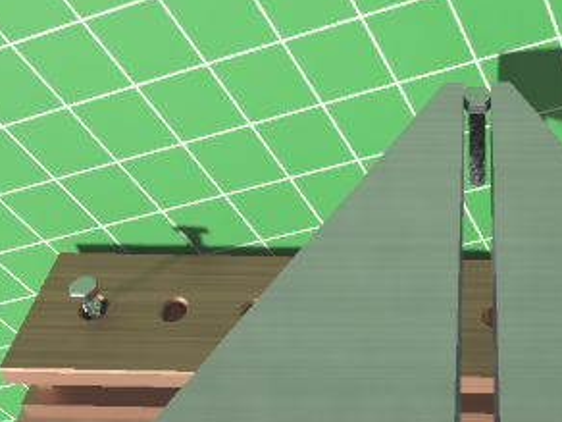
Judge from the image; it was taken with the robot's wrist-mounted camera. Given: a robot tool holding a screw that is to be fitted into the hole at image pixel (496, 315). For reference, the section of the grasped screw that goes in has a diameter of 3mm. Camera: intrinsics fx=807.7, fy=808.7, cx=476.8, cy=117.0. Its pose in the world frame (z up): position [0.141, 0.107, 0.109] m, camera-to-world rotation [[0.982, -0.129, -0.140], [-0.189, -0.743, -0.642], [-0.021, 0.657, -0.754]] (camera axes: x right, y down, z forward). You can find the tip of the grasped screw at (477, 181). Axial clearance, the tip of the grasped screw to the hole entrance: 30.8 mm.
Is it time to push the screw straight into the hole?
No. Move the screw 3.7 mm right and 5.8 mm closer to the camera. Then push it straight in.

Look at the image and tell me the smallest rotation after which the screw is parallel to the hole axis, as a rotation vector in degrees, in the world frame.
[0, 0, 0]

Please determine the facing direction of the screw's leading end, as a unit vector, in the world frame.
[-0.19, -0.98, 0.01]

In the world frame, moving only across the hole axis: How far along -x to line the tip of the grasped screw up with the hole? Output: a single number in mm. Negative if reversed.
-3.7

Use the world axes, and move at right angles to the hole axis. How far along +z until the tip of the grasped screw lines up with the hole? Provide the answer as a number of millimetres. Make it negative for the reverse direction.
5.8

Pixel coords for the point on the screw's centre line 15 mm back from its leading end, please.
(477, 115)

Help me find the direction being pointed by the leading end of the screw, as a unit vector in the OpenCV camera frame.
[0.00, 0.76, 0.65]

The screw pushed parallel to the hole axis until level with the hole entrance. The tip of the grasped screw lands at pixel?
(477, 290)
